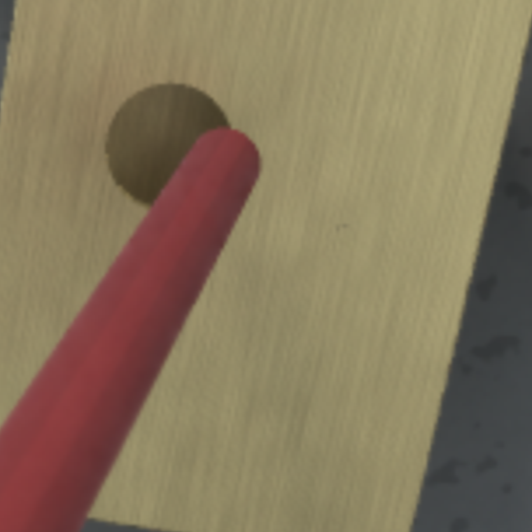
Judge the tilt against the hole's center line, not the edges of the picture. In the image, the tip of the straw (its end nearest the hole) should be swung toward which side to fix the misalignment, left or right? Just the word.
left
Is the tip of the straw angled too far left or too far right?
Too far right
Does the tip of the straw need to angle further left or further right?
Further left
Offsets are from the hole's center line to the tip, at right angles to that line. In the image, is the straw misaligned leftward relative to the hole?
No
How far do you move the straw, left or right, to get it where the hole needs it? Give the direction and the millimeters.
6 mm left
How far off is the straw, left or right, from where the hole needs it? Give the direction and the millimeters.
6 mm right
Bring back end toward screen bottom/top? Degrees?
Toward screen top, 7°
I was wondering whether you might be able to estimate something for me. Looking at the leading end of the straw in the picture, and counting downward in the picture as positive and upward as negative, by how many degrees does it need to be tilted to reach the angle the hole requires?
+7°
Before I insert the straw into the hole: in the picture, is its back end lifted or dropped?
Dropped
